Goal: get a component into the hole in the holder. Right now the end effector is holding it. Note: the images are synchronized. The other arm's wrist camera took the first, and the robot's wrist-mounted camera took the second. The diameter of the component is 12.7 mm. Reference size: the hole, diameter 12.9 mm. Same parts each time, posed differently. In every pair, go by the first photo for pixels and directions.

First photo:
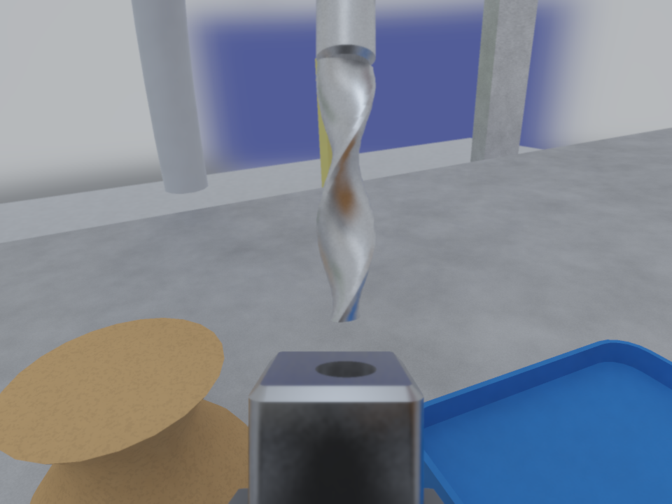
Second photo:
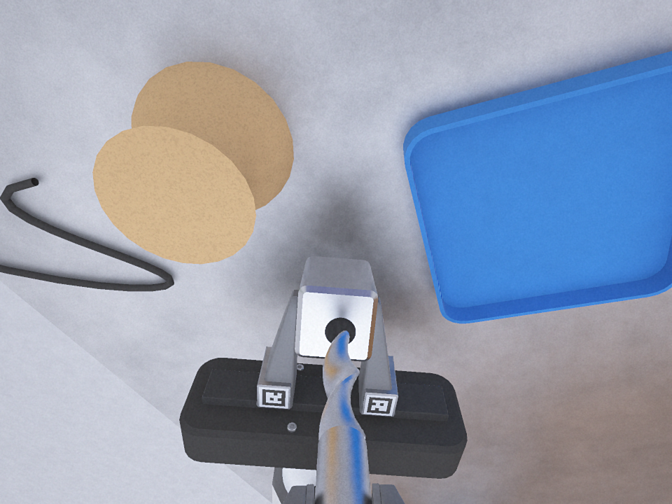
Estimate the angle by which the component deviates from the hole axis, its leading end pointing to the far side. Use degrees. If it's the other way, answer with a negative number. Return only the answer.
0
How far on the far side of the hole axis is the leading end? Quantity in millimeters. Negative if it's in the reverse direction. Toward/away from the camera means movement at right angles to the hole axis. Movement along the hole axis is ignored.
0.0
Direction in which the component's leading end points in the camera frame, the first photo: [0.00, 1.00, -0.01]
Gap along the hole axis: 10.7 mm

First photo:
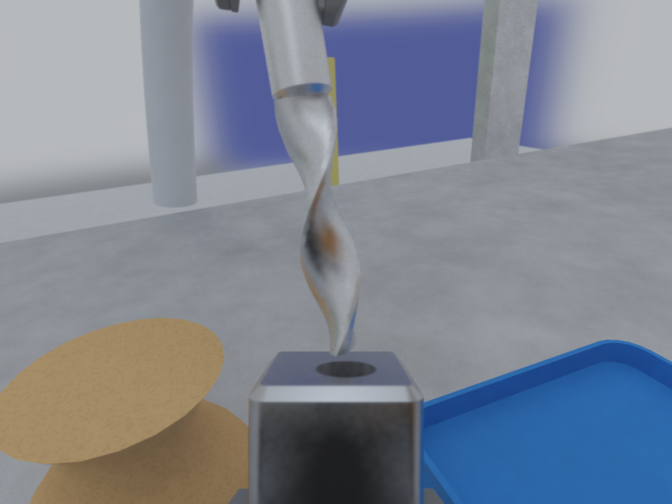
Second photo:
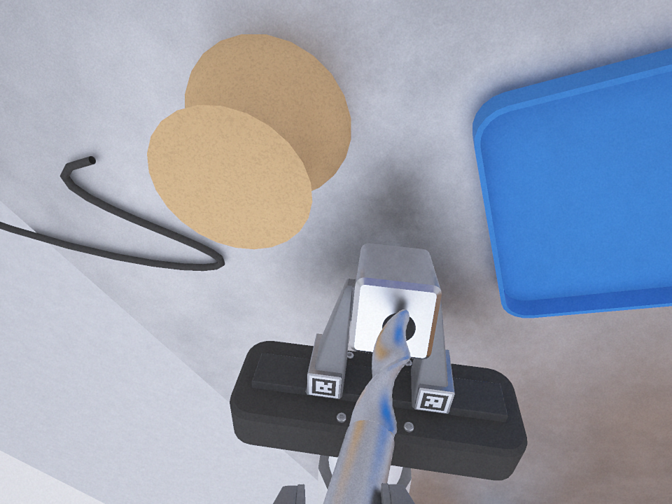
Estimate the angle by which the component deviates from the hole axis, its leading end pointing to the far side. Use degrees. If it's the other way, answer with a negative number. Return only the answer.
6
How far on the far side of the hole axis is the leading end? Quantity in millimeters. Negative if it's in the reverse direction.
4.5
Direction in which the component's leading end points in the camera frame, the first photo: [0.16, 0.98, 0.09]
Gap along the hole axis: 4.0 mm

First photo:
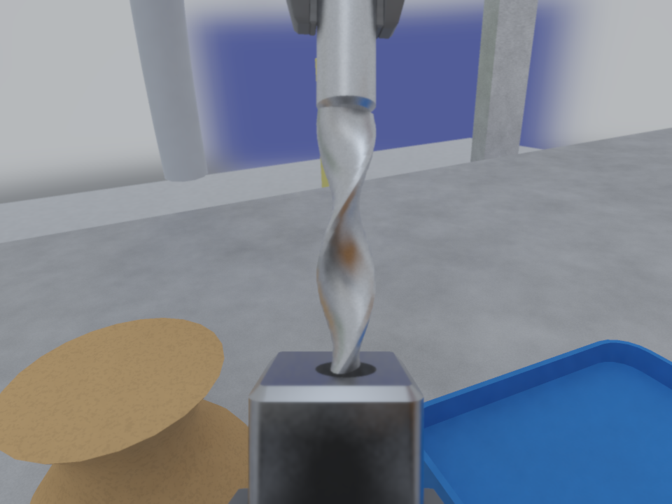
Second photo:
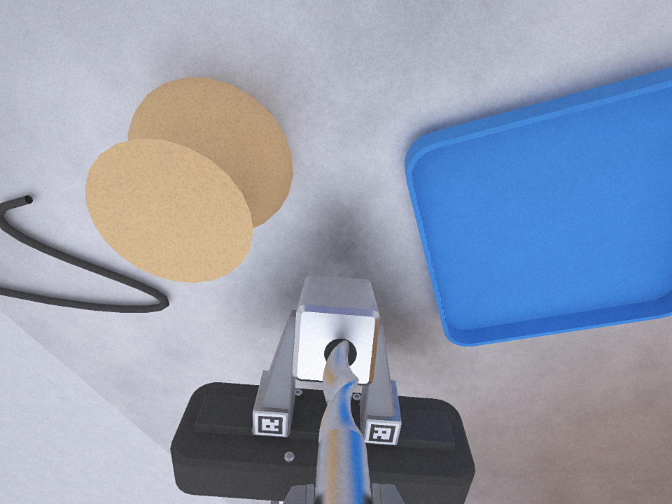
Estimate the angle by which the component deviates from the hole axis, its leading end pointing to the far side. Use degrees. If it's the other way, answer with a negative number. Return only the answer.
0
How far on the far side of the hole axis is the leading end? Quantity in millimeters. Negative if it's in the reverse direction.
0.0
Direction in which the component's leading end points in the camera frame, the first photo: [0.00, 1.00, -0.01]
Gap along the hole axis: 0.6 mm
